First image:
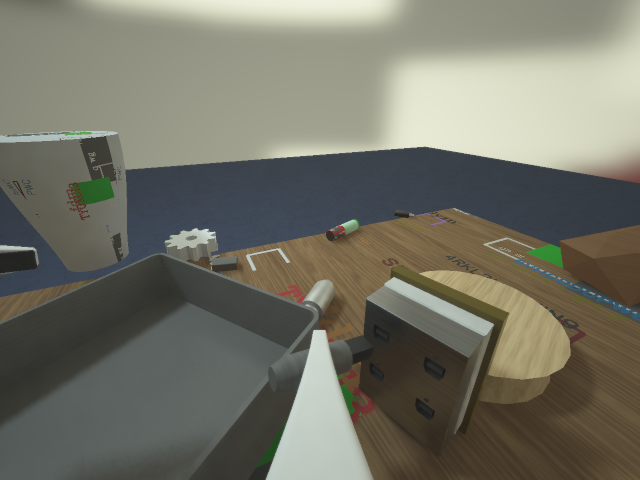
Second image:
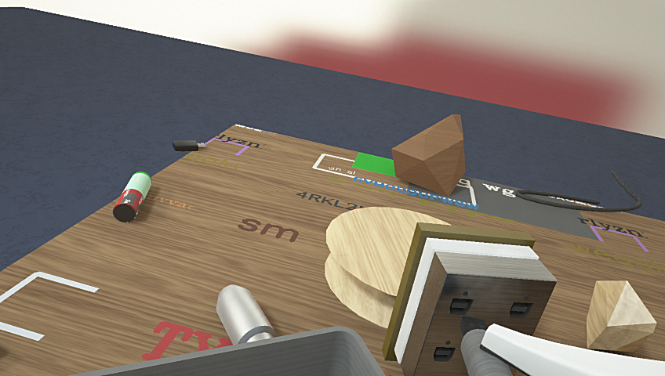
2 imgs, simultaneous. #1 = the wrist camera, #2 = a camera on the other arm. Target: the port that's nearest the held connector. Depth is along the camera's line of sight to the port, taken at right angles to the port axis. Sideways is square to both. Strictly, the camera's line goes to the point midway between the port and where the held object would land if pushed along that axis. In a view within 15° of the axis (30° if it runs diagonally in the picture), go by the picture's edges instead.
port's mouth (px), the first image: (380, 335)
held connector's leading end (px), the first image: (366, 347)
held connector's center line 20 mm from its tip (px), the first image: (328, 360)
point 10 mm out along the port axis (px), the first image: (367, 346)
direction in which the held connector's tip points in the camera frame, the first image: [0.85, -0.04, 0.52]
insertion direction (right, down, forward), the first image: [0.73, -0.28, 0.63]
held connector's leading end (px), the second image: (470, 326)
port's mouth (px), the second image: (460, 306)
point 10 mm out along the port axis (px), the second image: (470, 324)
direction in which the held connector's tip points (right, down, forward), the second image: [0.09, -0.23, 0.97]
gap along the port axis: 1.05 cm
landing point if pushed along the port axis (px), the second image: (460, 307)
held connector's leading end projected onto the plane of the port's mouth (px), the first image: (380, 335)
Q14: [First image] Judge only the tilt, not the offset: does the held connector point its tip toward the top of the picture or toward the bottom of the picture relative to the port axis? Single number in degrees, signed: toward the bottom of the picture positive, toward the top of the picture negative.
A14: 17
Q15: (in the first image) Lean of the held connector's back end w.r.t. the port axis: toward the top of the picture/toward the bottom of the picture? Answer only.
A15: up
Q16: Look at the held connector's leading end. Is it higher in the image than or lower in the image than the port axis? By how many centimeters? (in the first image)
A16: 0.02 cm lower
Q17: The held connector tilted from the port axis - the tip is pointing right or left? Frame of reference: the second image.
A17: right
